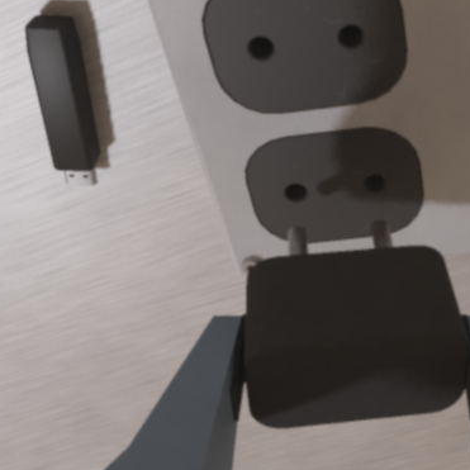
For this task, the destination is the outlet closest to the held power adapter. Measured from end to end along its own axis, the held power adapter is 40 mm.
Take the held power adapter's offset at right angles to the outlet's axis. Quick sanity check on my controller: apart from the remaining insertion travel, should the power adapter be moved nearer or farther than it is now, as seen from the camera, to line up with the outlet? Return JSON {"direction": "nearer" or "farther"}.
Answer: {"direction": "nearer"}

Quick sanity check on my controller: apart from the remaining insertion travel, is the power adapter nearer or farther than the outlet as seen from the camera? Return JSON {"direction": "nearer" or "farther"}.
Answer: {"direction": "farther"}

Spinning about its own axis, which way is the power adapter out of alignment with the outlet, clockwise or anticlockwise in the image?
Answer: It's out clockwise.

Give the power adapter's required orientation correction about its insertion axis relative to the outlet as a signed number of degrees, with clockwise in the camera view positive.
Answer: -8°

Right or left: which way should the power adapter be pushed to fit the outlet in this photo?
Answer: It should be pushed to the left.

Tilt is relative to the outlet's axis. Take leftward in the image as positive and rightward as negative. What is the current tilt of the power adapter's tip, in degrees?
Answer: 6°
